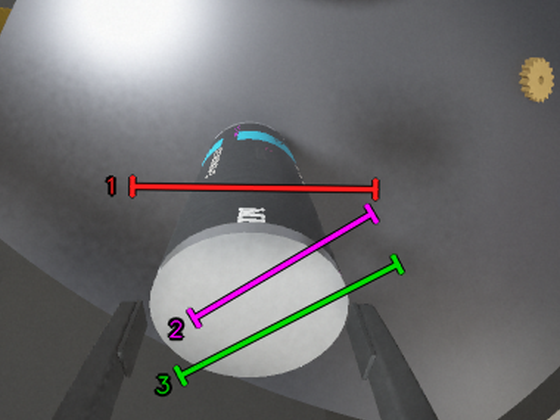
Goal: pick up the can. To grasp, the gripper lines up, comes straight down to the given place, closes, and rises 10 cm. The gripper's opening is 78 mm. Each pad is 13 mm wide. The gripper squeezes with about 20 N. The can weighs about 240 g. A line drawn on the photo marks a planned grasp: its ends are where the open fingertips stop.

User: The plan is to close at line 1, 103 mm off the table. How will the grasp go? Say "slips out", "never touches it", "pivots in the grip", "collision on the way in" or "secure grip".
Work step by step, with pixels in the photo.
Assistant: Open fingertips: (132, 186) and (375, 189)
Way in: clear.
The fingers overlap it by 31 mm from their tips.
They meet a corner or a slope.
That's too steep for friction to hold.
Answer: slips out
